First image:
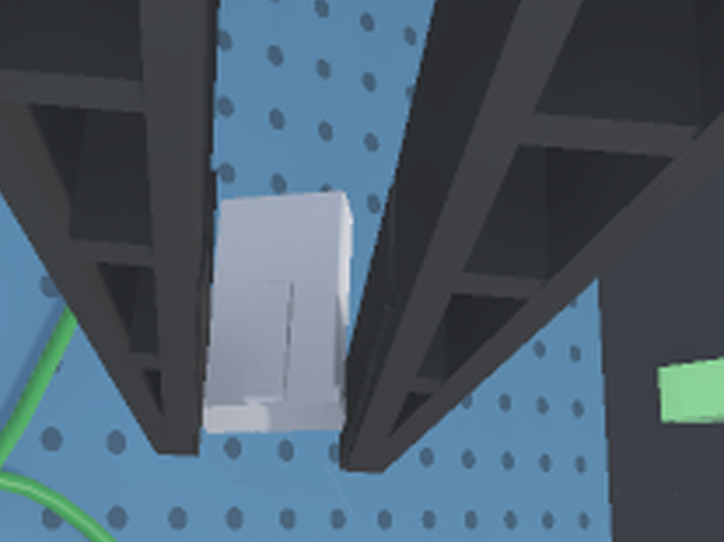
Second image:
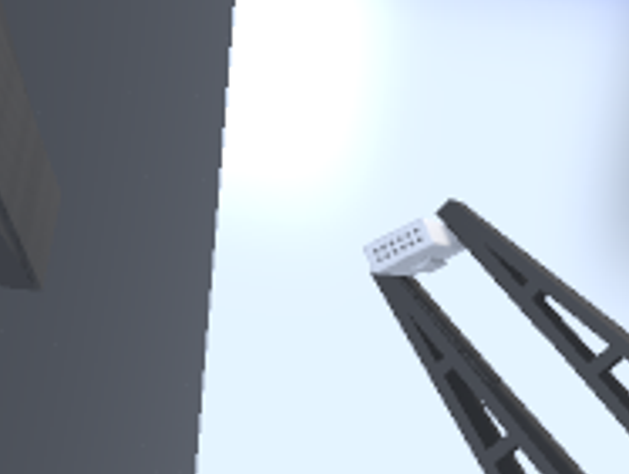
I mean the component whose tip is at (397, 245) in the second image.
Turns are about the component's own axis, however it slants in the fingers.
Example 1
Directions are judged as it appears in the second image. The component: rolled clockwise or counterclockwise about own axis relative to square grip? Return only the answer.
clockwise
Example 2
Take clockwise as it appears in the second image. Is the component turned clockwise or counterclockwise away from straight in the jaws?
clockwise
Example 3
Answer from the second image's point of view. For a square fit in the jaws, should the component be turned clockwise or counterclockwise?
counterclockwise
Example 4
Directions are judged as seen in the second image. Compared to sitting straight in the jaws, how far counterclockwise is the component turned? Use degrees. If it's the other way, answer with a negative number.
-16
